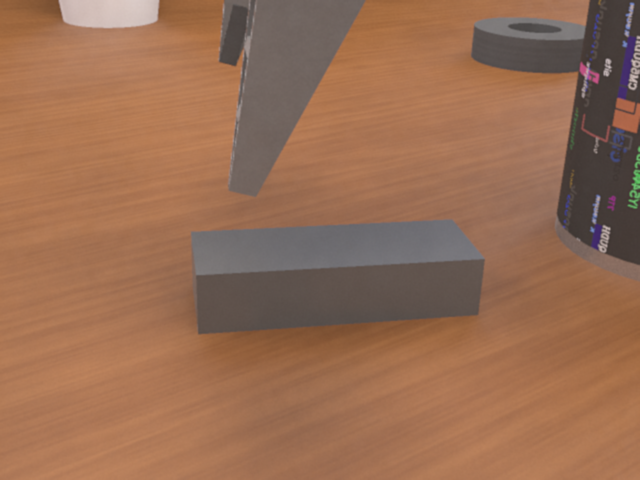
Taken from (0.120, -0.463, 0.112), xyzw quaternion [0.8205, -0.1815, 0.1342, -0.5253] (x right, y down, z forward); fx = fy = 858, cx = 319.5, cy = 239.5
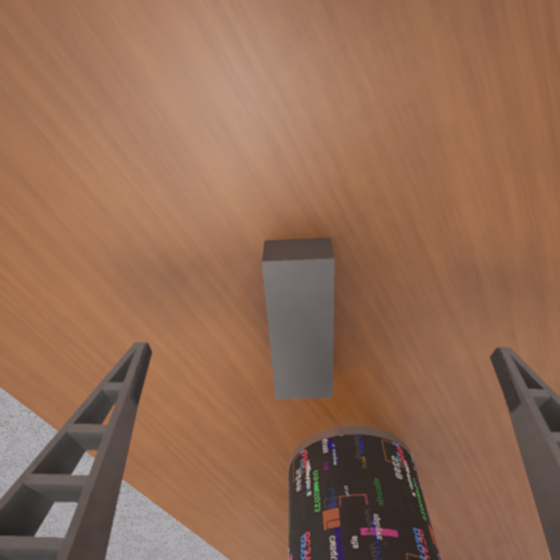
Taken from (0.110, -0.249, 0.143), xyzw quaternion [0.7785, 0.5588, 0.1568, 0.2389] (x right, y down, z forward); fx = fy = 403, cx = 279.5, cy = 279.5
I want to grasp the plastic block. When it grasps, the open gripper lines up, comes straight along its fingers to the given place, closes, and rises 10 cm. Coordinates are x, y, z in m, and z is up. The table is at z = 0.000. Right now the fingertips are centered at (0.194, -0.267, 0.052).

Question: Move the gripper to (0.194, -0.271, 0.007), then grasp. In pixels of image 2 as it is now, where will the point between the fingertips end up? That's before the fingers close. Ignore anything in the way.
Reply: (304, 274)

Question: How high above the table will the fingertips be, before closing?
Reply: 0.007 m

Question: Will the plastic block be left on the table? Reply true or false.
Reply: false
